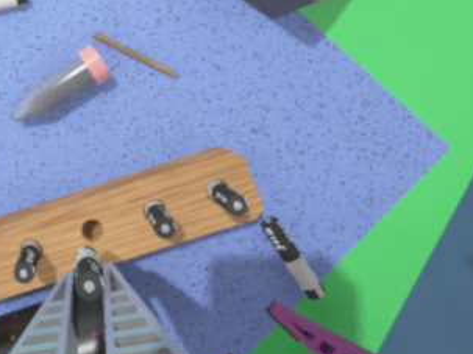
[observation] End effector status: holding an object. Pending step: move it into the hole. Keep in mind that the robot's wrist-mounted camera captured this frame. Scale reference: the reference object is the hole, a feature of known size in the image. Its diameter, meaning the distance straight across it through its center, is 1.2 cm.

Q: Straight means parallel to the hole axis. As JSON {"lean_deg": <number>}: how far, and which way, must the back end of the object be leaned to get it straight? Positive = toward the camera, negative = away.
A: {"lean_deg": -10}
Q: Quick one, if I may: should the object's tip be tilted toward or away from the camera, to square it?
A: Toward
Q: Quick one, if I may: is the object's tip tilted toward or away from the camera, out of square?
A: Away
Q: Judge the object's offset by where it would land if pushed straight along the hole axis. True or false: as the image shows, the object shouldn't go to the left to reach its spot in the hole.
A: True
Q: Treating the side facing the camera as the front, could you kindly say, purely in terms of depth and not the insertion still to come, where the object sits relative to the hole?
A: Behind it
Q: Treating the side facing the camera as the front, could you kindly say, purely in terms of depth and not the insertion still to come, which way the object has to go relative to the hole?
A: Toward the front
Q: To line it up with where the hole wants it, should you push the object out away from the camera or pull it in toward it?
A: Pull in
